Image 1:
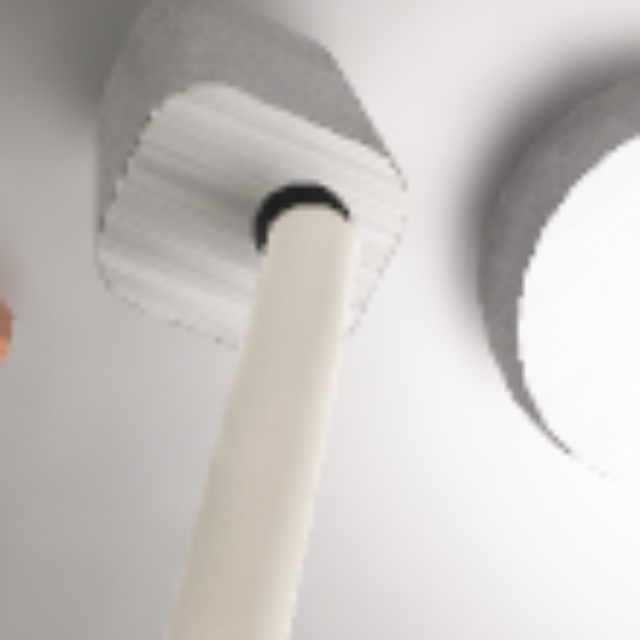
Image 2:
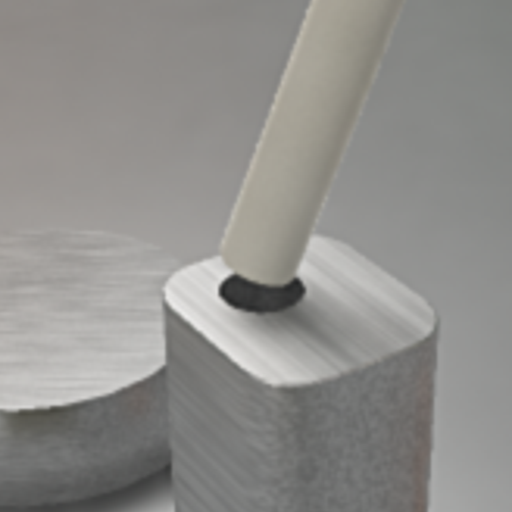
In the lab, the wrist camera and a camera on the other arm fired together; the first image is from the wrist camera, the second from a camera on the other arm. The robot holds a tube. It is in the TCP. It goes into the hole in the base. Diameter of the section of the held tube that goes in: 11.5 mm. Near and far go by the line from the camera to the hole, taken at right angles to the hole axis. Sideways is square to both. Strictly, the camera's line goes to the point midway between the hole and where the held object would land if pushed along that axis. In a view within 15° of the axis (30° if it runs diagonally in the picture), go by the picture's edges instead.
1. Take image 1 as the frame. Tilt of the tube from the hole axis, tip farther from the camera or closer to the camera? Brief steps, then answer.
Tip at [314, 239]
50 mm back along its center line: [252, 523]
If it were straight, that would be at [374, 404]
The difference has a component of 87.5 px farther from the camera
At about 8.93 px/mm, that's 87.5 / 8.93 = 9.8 mm
Its rear end leans asin(9.8 / 50) = 11° that way, so its tip points closer to the camera
Answer: Closer
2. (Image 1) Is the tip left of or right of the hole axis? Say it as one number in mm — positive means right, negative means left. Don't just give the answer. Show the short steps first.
Tip at [314, 239], hole at [302, 229]
Gap along the axis ≈ 3.2 mm
Pushed straight in, it lands at [311, 231]
Its miss has a component of 8.1 px right
Scale that way ≈ 7.97 px/mm
Offset = 8.1 / 7.97 = 1.0 mm
Answer: 1.0
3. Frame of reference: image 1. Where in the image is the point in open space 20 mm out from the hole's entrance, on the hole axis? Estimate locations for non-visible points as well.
[321, 284]
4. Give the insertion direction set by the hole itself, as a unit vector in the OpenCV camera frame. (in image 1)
[0.00, -0.25, 0.97]
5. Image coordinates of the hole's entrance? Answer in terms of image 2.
[261, 289]
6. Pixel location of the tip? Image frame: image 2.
[255, 267]
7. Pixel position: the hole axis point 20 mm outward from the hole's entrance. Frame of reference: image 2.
[259, 163]
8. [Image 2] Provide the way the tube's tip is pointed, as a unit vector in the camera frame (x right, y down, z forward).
[-0.34, 0.85, 0.41]
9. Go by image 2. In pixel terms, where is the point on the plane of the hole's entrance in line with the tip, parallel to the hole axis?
[256, 286]
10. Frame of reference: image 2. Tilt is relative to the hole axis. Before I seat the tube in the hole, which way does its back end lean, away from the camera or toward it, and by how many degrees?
Away from the camera, by 7 degrees.
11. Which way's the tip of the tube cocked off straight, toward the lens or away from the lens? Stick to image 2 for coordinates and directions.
Toward
